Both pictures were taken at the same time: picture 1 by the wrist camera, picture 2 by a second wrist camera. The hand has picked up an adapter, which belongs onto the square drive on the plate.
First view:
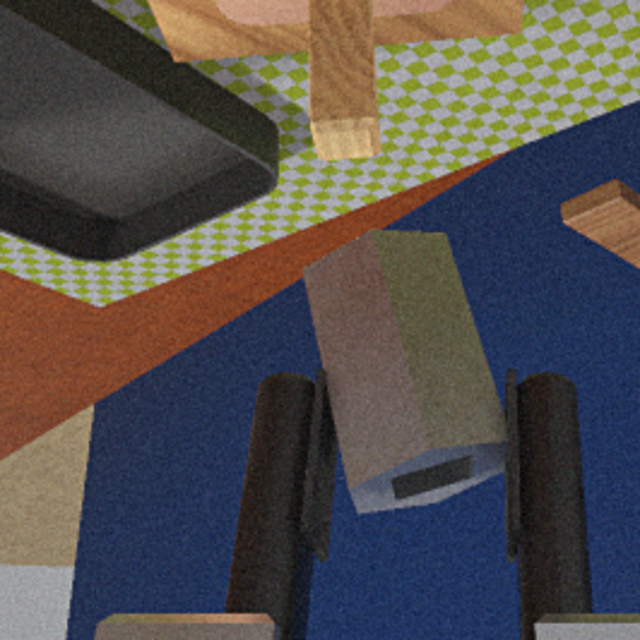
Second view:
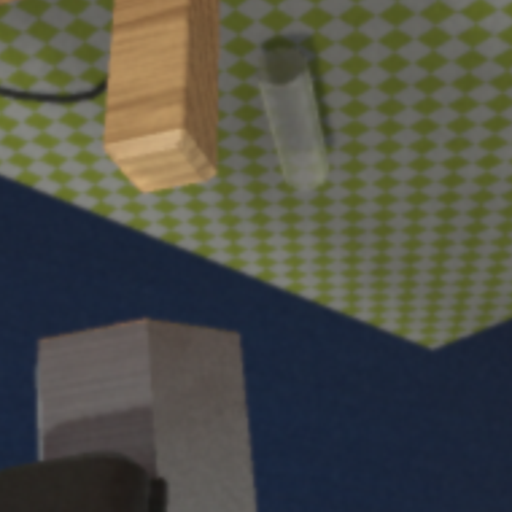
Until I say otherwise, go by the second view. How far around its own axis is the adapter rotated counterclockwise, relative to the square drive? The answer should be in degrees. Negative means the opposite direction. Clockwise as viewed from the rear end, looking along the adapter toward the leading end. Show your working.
Across its leading end, its midline runs from (42,367) to (232,332)
Matched to the square drive, that would run from (42,368) to (231,332)
So it's rolled about 1° clockwise
Answer: -1

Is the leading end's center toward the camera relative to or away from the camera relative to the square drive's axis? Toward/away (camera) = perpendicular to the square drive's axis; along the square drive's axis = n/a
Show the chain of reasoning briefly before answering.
The second view: leading end at (134,350), square drive at (160,170)
The first view: leading end at (377,269), square drive at (346,145)
Let g be the gap along the axis, d the offset away from the second view's camera, and s the offset to the right in the second view
s ≈ -1.7 mm
In the second view it looks 18.3 mm out along the axis: 0.85 g + 0.53 d = 18.3
In the first view it looks 3.6 mm across the axis (right is positive): 0.94 d + 0.35 s = 3.6
Solving: g = 18.7 mm, d = 4.5 mm
Answer: Away

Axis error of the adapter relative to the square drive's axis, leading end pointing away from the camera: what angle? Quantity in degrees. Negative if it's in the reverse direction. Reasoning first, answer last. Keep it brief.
If it were straight, the adapter would be seen about 67° from end-on
It's seen about 75° from end-on
Its rear end leans 75 - 67 = 8° away from the camera, so its leading end points toward the camera
Answer: -8

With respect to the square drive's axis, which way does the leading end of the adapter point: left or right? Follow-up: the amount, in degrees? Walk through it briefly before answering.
Leading end at (134,350)
10 mm back along its center line: (141,449)
If it were straight, that would be at (129,445)
The difference has a component of 11.7 px right
At about 10.25 px/mm, that's 11.7 / 10.25 = 1.1 mm
Its rear end leans asin(1.1 / 10) = 6° that way, so its leading end points left
Answer: 6° left
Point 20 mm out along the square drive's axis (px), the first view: (351,268)
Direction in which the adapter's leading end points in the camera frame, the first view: [-0.28, -0.78, 0.55]
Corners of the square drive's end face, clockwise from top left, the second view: (110,158), (179,144), (208,182), (141,195)
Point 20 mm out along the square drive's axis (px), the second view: (151,344)
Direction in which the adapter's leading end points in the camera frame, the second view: [-0.08, -0.93, 0.35]
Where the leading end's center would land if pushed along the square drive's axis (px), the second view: (143,191)
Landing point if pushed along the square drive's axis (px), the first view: (371,156)
